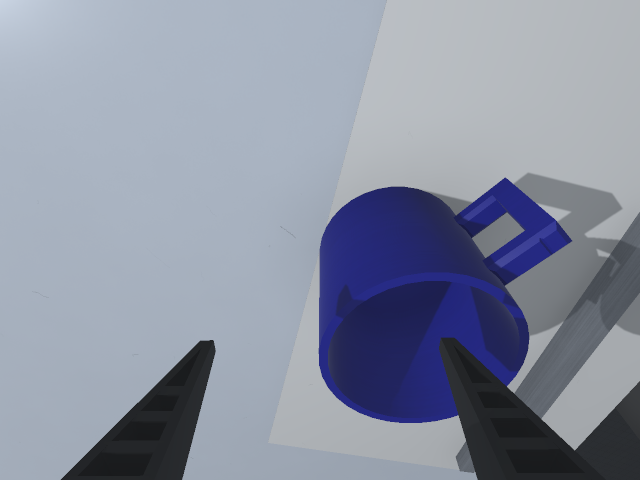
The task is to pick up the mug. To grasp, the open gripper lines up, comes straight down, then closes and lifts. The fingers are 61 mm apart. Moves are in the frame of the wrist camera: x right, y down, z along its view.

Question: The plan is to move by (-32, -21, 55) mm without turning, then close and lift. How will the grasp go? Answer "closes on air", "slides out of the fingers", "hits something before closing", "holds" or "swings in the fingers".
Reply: hits something before closing
